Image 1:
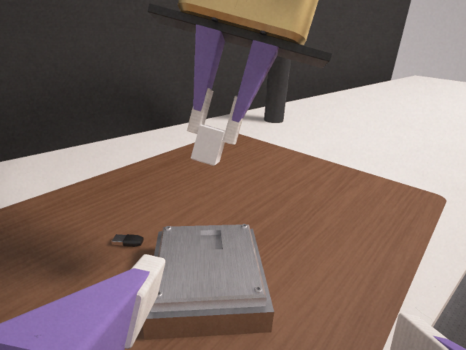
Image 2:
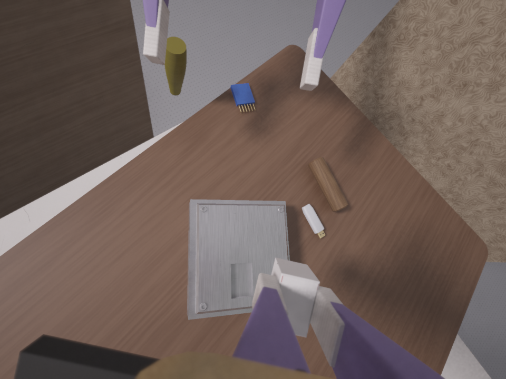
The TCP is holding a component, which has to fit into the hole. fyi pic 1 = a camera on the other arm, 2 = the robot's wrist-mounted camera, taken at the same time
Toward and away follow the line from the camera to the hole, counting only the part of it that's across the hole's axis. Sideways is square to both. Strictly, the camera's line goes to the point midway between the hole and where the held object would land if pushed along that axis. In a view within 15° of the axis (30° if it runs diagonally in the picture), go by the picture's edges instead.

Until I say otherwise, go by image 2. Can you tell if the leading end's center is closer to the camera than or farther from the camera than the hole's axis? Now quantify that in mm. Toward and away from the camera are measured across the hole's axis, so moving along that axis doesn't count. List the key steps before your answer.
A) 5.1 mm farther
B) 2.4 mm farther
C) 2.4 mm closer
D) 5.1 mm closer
Image 2: leading end at [285, 283], hole at [242, 280]
Image 1: leading end at [205, 160], hole at [211, 239]
Let g be the gap along the axis, d the offset away from image 2's camera, and s the offset downward in image 2
s ≈ -6.4 mm
In image 2 it looks 23.7 mm out along the axis: 0.27 g + 0.96 d + 0.05 s = 23.7
In image 1 it looks 59.3 mm out along the axis: 0.78 g + 0.19 d + 0.59 s = 59.3
Solving: g = 80.3 mm, d = 2.4 mm
Answer: B
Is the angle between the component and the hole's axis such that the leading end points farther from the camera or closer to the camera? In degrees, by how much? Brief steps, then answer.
Leading end at [285, 283]
20 mm back along its center line: [291, 300]
If it were straight, that would be at [302, 288]
The difference has a component of 6.2 px closer to the camera
At about 1.89 px/mm, that's 6.2 / 1.89 = 3.3 mm
Its back end leans asin(3.3 / 20) = 9° that way, so its leading end points farther from the camera
Answer: farther, 9°
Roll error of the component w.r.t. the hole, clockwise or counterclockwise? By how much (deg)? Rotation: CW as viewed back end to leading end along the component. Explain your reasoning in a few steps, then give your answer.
Across its leading end, its midline runs from [271, 280] to [299, 286]
Matched to the hole, that would run from [270, 283] to [300, 283]
So it's rolled about 13° clockwise
Answer: clockwise, 13°
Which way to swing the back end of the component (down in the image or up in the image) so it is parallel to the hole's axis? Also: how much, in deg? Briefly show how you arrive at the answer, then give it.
Leading end at [285, 283]
20 mm back along its center line: [291, 300]
If it were straight, that would be at [302, 288]
The difference has a component of 14.7 px down in the image
At about 2.17 px/mm, that's 14.7 / 2.17 = 6.8 mm
Its back end leans asin(6.8 / 20) = 20° that way, so its leading end points up in the image
Answer: up, 20°
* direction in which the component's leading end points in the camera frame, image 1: [-0.27, 0.95, 0.15]
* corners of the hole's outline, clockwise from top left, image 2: [230, 263], [252, 262], [253, 296], [231, 298]
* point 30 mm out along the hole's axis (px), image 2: [252, 284]
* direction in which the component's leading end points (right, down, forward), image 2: [-0.02, -0.02, 1.00]
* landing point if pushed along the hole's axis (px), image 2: [247, 273]
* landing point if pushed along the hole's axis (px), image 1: [205, 243]
